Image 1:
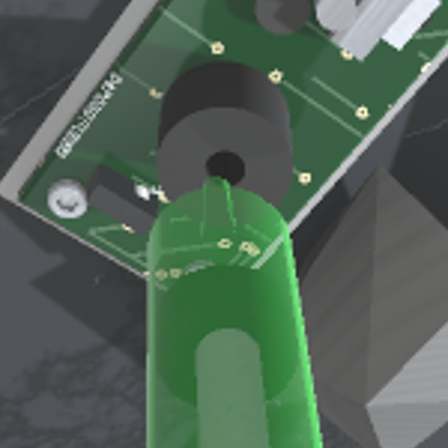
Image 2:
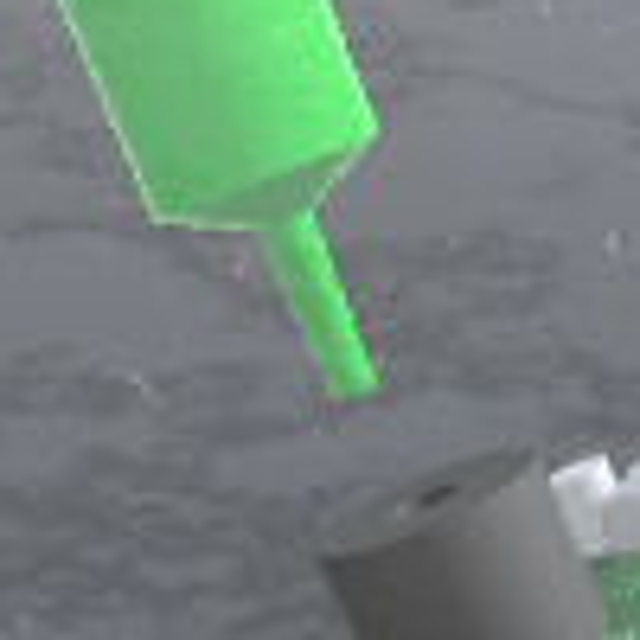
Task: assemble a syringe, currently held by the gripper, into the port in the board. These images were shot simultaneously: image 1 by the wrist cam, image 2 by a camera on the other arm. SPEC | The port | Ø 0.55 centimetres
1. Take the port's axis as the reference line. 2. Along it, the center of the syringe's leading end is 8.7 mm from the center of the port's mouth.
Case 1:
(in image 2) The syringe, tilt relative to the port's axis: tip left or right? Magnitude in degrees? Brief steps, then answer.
Tip at [355, 392]
20 mm back along its center line: [240, 113]
If it were straight, that would be at [231, 117]
The difference has a component of 9.5 px right
At about 14.32 px/mm, that's 9.5 / 14.32 = 0.7 mm
Its back end leans asin(0.7 / 20) = 2° that way, so its tip points left
=> left, 2 deg
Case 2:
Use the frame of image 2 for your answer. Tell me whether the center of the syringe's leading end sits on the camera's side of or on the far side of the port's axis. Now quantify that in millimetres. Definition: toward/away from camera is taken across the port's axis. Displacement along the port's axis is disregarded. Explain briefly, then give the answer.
Image 2: tip at [355, 392], port at [424, 500]
Image 1: tip at [215, 187], port at [225, 169]
Let g be the gap along the axis, d the offset away from image 2's camera, and s the offset to the right in image 2
s ≈ -1.4 mm
In image 2 it looks 9.0 mm out along the axis: 0.98 g + 0.19 d = 9.0
In image 1 it looks 2.4 mm out along the axis: 0.5 g - 0.86 d + 0.08 s = 2.4
Solving: g = 8.8 mm, d = 2.2 mm
=> far side, 2.2 mm
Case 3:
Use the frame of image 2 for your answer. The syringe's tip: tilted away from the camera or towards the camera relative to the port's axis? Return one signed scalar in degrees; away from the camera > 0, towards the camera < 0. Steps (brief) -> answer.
If it were straight, the syringe would be seen about 82° from end-on
It's seen about 84° from end-on
Its back end leans 84 - 82 = 2° away from the camera, so its tip points towards the camera
=> -2
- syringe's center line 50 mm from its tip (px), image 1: [233, 428]
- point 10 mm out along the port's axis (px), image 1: [225, 208]
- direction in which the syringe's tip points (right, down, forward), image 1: [-0.11, -0.60, 0.79]
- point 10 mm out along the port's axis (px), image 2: [367, 371]
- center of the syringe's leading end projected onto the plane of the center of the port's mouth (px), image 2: [405, 503]
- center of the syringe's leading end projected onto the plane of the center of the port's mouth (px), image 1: [215, 154]
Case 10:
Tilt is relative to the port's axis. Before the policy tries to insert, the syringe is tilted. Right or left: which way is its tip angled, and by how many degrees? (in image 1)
Left, 2 degrees
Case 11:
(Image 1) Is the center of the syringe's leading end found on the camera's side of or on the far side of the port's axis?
camera's side
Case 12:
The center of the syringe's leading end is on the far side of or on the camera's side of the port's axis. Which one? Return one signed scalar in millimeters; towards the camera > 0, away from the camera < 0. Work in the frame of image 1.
2.3
